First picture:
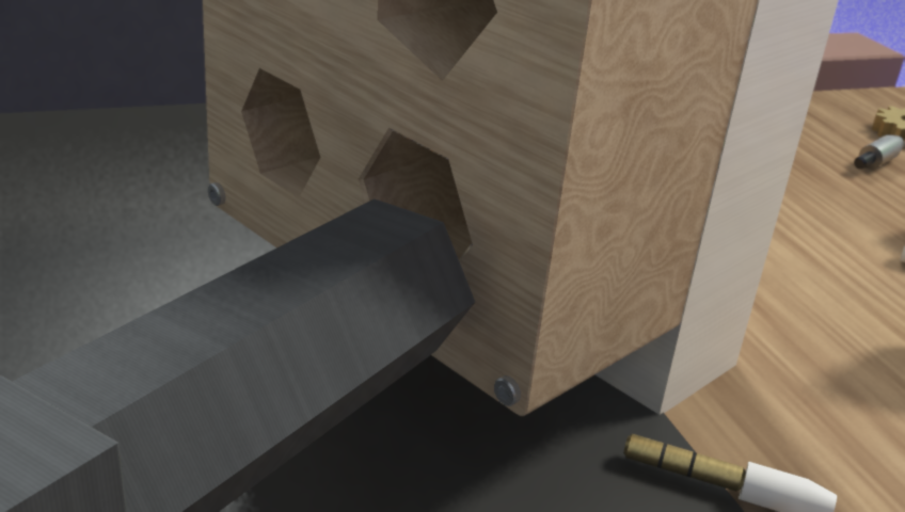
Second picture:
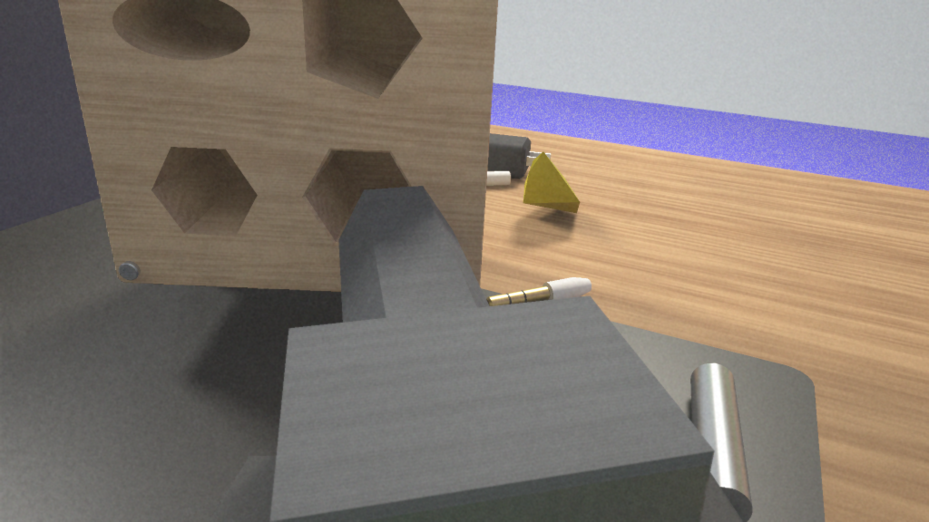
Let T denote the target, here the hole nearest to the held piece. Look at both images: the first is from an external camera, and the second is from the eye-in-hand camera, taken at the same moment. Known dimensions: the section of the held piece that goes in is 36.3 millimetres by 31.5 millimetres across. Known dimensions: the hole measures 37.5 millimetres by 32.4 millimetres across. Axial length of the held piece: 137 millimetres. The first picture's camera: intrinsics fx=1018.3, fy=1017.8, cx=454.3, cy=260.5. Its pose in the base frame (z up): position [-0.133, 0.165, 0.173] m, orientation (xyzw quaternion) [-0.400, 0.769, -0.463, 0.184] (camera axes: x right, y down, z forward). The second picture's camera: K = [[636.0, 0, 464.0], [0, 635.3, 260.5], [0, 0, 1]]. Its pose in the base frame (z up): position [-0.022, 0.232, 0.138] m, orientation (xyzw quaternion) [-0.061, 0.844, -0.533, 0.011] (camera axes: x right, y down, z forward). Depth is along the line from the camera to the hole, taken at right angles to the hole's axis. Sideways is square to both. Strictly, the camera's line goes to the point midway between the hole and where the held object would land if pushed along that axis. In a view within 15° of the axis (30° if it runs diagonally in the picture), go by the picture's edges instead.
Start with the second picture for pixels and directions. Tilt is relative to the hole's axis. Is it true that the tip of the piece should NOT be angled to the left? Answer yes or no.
yes

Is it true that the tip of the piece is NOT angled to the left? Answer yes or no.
no

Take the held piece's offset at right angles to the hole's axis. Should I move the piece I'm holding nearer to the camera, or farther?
I should move it nearer.

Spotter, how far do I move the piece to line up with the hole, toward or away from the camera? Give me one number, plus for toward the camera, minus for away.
+2.1 mm

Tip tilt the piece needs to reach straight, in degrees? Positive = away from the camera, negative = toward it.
-5°

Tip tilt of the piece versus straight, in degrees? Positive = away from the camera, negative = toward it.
+5°

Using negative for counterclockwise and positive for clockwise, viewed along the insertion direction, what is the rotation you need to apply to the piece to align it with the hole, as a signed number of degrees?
+3°

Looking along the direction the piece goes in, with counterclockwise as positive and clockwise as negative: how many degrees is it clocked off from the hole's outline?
3°
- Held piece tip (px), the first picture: [405, 275]
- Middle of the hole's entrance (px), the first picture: [412, 210]
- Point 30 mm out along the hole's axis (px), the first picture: [307, 248]
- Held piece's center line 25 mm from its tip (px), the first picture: [331, 321]
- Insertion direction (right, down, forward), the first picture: [0.72, -0.30, 0.63]
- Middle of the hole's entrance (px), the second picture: [361, 199]
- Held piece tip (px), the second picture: [396, 234]
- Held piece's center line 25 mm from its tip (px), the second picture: [405, 268]
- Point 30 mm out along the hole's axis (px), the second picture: [345, 235]
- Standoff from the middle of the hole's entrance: 13.1 mm
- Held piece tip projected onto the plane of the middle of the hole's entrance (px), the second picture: [400, 219]
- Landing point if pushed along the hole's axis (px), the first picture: [449, 257]
